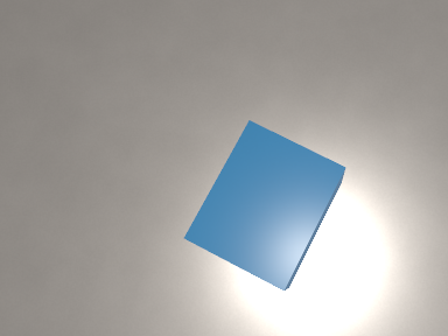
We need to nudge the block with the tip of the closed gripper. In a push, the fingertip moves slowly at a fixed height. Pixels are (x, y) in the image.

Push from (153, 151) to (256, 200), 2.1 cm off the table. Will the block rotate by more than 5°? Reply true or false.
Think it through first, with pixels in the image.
In the image, it goes mostly right.
The center of mass is at (270, 208).
The push's line passes through the center of mass.
Pushing right, through the center of mass, slides it with almost no turn.
Answer: false
